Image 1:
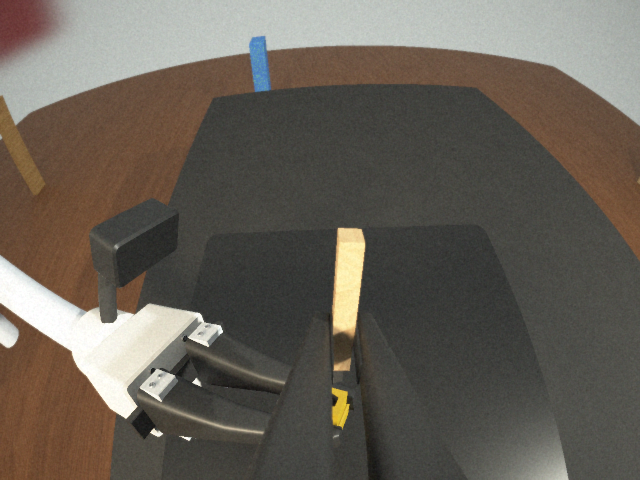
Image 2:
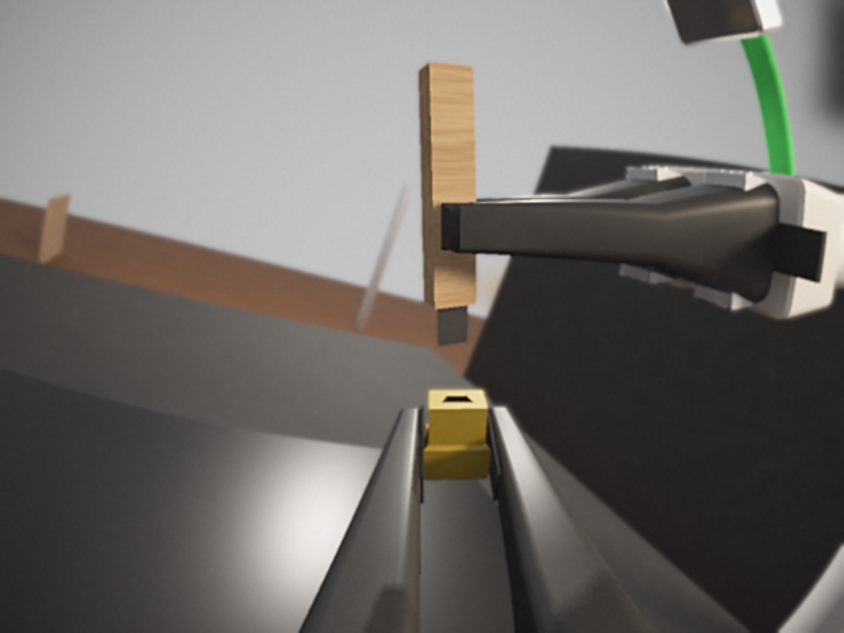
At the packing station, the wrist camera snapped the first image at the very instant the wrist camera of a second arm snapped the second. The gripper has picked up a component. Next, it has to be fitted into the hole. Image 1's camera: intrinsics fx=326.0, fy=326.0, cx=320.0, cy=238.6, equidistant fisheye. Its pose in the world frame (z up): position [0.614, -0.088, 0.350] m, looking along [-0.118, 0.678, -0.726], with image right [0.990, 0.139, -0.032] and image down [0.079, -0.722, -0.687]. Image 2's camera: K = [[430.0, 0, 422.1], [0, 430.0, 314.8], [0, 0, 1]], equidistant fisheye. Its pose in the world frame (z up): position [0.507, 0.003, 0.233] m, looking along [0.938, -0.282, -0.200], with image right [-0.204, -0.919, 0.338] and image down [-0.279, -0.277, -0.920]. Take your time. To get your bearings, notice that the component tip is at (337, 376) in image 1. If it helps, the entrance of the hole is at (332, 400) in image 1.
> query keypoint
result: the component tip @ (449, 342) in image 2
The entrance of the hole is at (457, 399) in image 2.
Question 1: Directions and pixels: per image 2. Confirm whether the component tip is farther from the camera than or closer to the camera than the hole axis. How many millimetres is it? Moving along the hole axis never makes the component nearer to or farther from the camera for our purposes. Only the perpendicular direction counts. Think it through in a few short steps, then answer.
Image 2: tip at (449, 342), hole at (457, 399)
Image 1: tip at (337, 376), hole at (332, 400)
Let g be the gap along the axis, d the offset away from image 2's camera, and s the offset to the right in image 2
s ≈ -2.5 mm
In image 2 it looks 15.0 mm out along the axis: 0.89 g + 0.46 d + 0.01 s = 15.0
In image 1 it looks 1.4 mm across the axis (right is positive): 0.94 d - 0.33 s = 1.4
Solving: g = 16.6 mm, d = 0.6 mm
Final answer: 0.6 mm farther

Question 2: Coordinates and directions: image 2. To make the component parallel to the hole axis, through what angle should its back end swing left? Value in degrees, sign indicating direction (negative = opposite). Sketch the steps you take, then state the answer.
Tip at (449, 342)
50 mm back along its center line: (447, 148)
If it were straight, that would be at (452, 148)
The difference has a component of 5.0 px left
At about 4.08 px/mm, that's 5.0 / 4.08 = 1.2 mm
Its back end leans asin(1.2 / 50) = 1° that way, so its tip points right
Final answer: -1

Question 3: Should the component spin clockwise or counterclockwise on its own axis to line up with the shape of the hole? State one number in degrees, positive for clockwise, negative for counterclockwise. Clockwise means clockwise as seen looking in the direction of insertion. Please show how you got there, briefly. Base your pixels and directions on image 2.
Across its tip, its midline runs from (435, 344) to (463, 340)
Matched to the hole, that would run from (434, 342) to (465, 341)
So it's rolled about 20° counterclockwise
Final answer: 20

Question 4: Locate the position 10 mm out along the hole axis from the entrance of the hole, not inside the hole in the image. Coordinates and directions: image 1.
(333, 388)

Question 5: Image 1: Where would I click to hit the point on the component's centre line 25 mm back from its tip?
(341, 337)

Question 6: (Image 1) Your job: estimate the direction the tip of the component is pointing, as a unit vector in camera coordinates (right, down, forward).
[-0.04, 0.90, 0.43]

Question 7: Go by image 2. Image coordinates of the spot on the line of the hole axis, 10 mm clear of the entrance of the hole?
(458, 366)

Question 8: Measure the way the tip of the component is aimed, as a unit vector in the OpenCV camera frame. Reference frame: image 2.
[0.02, 0.96, 0.28]

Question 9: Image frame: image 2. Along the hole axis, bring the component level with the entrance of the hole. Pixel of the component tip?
(448, 397)

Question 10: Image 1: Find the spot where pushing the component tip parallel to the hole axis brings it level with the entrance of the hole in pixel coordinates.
(335, 397)
